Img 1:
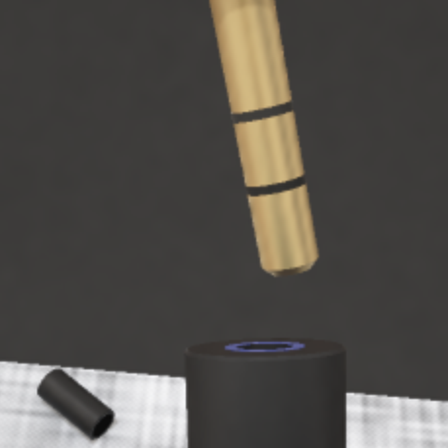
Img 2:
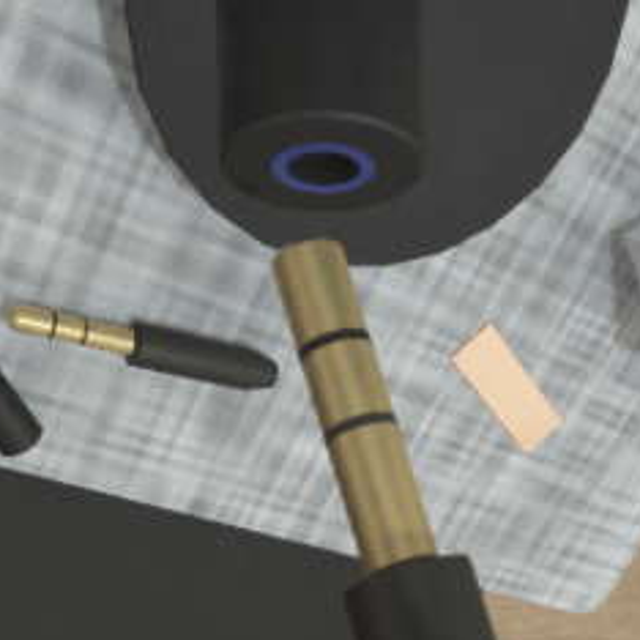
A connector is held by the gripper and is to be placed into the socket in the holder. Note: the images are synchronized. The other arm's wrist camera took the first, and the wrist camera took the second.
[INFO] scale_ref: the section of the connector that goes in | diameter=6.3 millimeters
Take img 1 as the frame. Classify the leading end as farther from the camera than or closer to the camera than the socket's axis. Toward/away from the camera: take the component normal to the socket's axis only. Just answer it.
Closer
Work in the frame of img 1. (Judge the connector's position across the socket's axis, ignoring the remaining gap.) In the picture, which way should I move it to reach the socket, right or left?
left
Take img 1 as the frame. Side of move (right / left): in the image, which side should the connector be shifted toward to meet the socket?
Left
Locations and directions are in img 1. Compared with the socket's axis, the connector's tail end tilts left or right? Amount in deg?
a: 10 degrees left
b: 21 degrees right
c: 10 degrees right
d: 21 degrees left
a
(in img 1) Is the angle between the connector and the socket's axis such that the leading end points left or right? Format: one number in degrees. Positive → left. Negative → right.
-10
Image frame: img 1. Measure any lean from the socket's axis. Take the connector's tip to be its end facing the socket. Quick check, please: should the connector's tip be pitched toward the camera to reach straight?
Yes
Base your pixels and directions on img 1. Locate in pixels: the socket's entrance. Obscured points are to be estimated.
[264, 346]
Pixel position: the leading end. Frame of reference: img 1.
[291, 269]
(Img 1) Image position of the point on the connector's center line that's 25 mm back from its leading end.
[247, 29]
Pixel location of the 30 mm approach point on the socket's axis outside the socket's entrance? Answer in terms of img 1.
[259, 67]
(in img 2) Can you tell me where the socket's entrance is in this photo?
[323, 168]
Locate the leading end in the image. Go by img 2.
[303, 249]
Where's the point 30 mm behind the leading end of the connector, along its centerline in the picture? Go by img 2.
[406, 578]
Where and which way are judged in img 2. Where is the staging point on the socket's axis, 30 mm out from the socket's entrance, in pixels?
[333, 501]
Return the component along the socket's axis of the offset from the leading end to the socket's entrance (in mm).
8.5 mm
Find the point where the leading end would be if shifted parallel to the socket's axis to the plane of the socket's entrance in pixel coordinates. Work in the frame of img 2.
[301, 154]
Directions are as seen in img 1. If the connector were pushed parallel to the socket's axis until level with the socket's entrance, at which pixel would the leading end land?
[292, 347]
